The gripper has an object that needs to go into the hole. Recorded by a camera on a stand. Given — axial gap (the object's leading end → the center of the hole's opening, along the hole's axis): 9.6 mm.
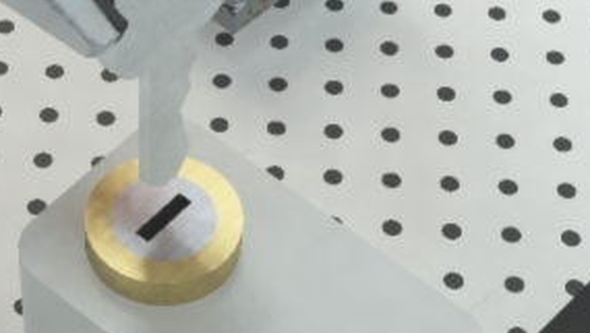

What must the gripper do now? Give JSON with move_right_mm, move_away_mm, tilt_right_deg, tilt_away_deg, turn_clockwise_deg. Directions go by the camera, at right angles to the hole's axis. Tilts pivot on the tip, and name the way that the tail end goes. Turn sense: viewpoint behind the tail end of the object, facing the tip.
{"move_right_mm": -0.2, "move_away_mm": 0.1, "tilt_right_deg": 0, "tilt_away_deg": 0, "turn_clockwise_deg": 0}
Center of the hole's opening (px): (163, 217)
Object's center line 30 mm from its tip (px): (168, 28)
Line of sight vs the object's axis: 37°
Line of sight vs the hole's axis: 36°
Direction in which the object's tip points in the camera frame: [-0.01, 0.64, 0.77]
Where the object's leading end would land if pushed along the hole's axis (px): (164, 218)
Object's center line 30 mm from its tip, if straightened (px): (169, 28)
